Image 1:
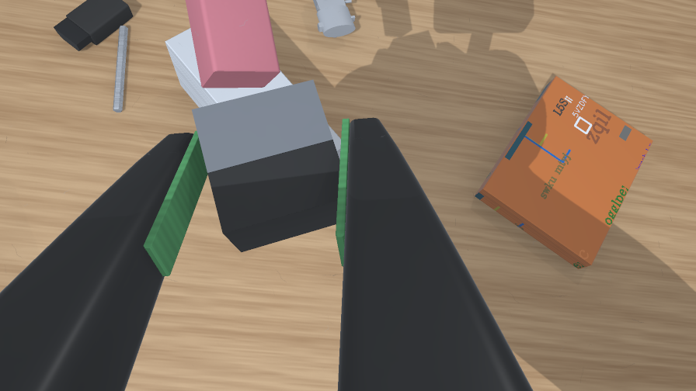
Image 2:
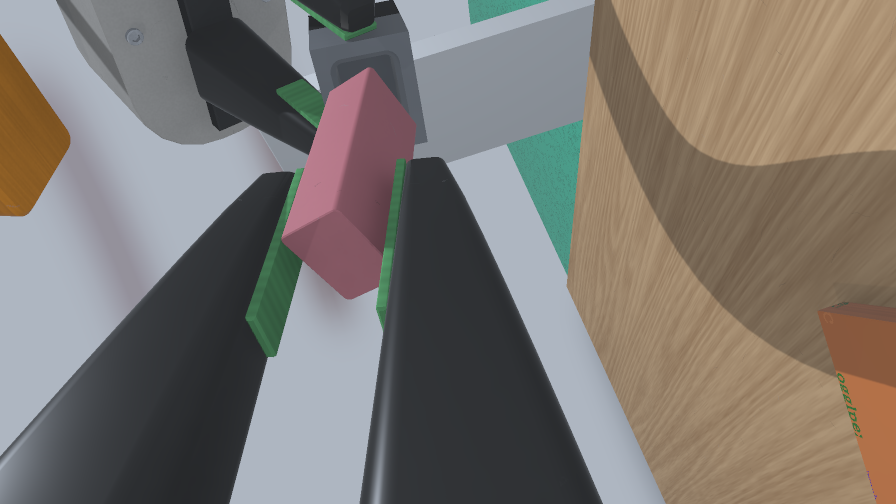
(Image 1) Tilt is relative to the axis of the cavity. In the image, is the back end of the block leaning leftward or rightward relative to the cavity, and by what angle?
Rightward, 5.2°
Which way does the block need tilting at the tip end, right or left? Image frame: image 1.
Right
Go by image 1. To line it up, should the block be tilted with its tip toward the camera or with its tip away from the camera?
Tilt it 12.9° with its tip toward the camera.
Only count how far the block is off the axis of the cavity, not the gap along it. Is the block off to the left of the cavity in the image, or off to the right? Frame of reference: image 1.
It's off to the left.
